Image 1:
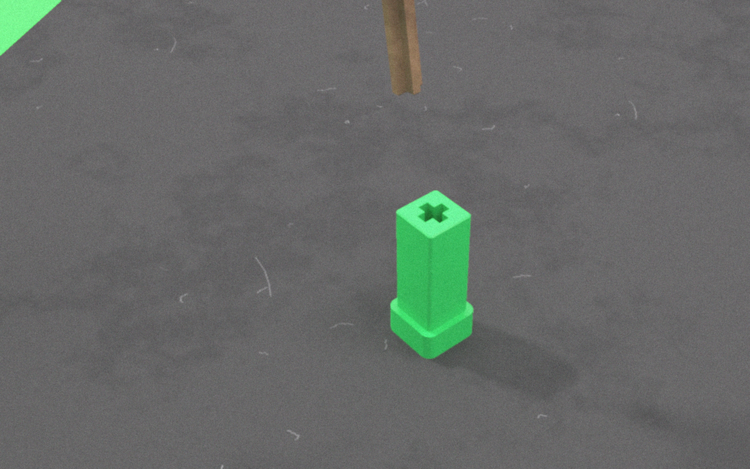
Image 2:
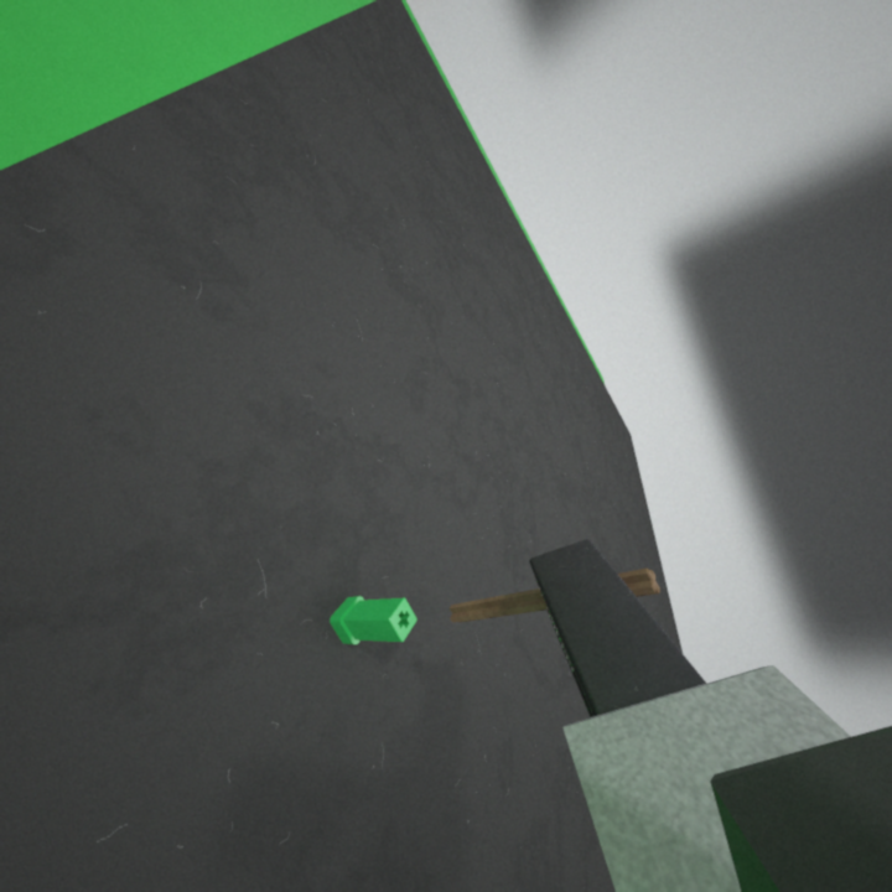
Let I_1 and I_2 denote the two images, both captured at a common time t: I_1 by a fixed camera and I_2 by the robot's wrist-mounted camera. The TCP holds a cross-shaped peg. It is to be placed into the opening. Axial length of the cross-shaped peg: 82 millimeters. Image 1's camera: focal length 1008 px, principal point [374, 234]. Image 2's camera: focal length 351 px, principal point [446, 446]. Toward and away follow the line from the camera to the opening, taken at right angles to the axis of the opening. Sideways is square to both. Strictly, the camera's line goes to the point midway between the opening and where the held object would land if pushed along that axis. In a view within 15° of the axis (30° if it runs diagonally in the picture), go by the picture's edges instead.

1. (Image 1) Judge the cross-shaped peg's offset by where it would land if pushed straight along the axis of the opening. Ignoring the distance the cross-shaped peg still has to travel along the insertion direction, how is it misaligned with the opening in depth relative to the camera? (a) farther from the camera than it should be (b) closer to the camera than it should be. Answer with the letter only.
a
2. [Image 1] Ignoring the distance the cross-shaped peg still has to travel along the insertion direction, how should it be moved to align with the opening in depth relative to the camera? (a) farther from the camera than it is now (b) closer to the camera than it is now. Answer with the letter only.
b
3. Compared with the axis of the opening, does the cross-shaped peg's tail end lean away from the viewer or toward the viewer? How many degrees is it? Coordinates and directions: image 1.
Away, 6.0°
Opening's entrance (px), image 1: [433, 212]
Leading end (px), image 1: [407, 90]
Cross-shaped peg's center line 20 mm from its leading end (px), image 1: [399, 12]
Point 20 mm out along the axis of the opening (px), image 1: [434, 151]
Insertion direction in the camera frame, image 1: [0.02, 0.76, 0.65]
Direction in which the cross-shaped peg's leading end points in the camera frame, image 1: [0.12, 0.82, 0.56]
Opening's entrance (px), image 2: [403, 619]
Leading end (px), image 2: [454, 613]
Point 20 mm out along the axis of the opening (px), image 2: [434, 619]
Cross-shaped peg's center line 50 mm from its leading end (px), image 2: [558, 596]
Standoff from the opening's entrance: 36.5 mm
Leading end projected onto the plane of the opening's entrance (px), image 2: [394, 614]
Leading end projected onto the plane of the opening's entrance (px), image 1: [407, 206]
